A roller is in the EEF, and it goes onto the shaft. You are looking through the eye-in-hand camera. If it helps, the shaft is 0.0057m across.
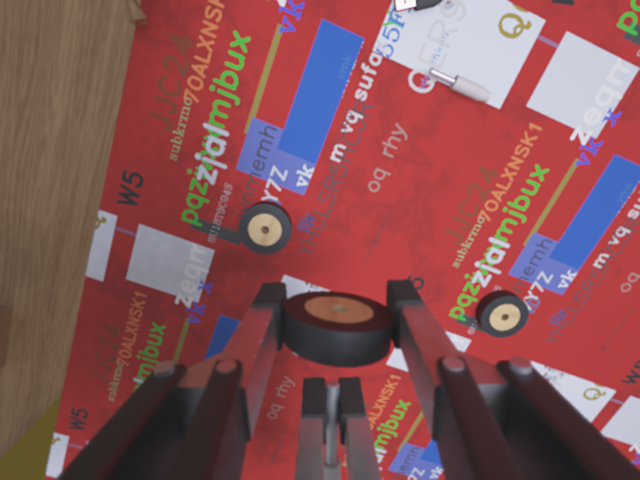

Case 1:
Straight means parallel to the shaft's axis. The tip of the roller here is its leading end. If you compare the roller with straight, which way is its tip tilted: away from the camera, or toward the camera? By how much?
Toward the camera, 4 degrees

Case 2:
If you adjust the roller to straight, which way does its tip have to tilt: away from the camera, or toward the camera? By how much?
Away from the camera, 4 degrees

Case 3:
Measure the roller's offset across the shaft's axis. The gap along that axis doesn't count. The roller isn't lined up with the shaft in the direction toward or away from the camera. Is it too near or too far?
Too near

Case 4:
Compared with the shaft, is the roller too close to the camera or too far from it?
Too close

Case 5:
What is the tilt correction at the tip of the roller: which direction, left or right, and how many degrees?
Right, 5°

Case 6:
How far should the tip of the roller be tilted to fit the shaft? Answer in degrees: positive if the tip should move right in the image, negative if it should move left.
+5°

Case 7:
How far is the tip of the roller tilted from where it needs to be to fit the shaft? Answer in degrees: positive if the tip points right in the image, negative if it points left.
-5°
